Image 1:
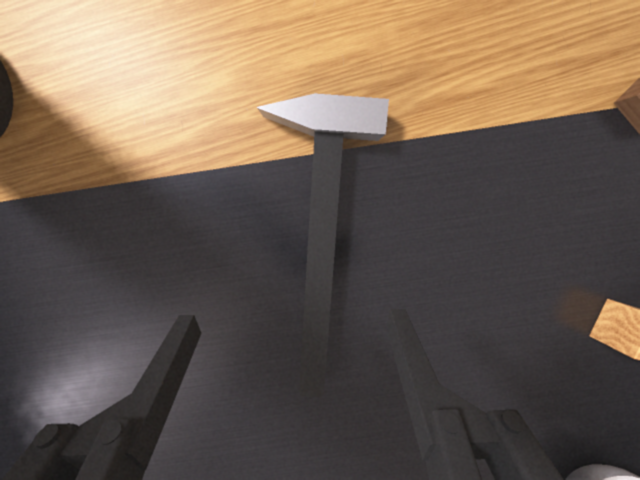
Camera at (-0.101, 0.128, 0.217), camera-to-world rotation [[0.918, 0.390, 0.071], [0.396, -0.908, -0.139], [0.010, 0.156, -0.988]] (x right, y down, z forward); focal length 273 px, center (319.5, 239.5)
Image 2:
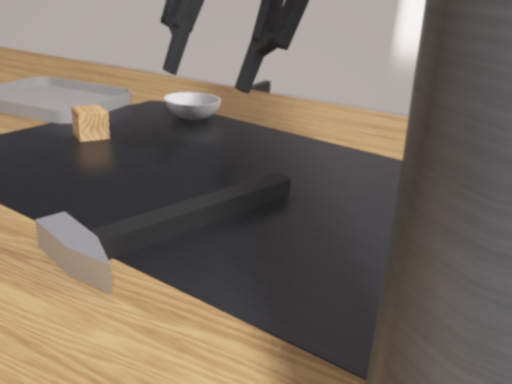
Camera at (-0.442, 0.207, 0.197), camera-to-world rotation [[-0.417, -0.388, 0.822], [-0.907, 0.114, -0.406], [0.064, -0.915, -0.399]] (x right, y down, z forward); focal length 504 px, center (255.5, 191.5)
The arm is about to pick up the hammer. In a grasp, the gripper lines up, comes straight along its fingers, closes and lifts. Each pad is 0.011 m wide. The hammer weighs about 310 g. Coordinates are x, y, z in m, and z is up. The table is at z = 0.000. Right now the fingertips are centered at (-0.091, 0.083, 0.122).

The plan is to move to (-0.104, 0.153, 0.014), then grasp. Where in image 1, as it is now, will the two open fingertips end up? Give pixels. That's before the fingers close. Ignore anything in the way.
(277, 164) and (374, 162)

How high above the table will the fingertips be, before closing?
0.014 m

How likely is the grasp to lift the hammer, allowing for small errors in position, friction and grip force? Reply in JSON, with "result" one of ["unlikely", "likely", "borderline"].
{"result": "likely"}
